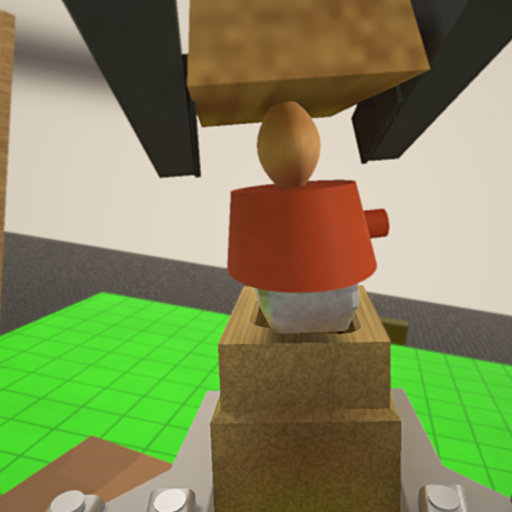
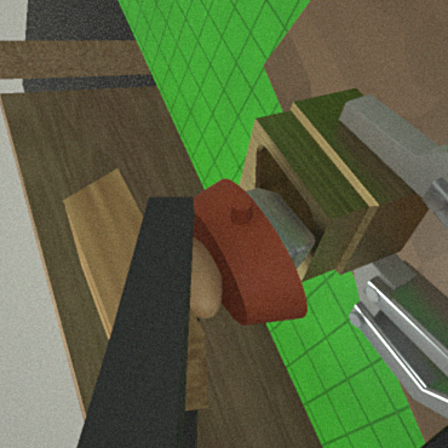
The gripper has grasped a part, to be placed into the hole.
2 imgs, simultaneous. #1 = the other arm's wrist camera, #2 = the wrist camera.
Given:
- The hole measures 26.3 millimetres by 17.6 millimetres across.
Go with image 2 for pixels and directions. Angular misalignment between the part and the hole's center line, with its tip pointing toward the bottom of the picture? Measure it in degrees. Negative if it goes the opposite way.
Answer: -2
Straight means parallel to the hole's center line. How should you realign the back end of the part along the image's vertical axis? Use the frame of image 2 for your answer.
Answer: Tilt it up
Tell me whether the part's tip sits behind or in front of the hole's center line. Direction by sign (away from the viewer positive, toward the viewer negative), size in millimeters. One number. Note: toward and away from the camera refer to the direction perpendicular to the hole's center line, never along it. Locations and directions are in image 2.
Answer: -5.0
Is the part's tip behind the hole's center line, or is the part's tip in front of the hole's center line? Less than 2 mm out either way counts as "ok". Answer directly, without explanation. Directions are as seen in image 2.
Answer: in front
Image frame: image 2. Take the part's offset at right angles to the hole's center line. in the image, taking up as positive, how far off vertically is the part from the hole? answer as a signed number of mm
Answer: -8.3 mm
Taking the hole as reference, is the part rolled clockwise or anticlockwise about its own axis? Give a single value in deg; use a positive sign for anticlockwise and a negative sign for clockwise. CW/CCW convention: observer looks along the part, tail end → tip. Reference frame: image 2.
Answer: +10
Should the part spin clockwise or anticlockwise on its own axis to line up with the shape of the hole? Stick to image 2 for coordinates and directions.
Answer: clockwise
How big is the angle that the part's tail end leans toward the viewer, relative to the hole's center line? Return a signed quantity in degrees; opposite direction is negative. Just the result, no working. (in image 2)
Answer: -4
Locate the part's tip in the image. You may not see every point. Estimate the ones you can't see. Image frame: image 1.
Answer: (303, 317)
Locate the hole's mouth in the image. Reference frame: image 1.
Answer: (303, 309)
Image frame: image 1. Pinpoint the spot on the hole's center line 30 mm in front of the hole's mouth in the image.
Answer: (300, 149)
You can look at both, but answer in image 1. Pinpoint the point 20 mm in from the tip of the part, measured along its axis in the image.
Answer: (292, 201)
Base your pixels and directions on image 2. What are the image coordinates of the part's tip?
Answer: (292, 229)
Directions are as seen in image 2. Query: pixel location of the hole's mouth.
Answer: (278, 200)
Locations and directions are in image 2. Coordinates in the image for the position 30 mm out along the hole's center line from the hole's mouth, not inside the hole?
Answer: (172, 232)
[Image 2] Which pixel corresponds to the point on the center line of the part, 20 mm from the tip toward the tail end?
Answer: (220, 256)
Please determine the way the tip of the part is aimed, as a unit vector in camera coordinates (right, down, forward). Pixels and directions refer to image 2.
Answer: [0.90, -0.29, 0.34]
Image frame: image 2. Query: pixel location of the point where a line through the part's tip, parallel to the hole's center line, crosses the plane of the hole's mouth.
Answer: (297, 228)
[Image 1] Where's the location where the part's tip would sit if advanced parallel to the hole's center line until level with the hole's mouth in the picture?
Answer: (303, 325)
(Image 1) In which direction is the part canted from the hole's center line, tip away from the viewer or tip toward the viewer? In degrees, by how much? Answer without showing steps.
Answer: 1° toward
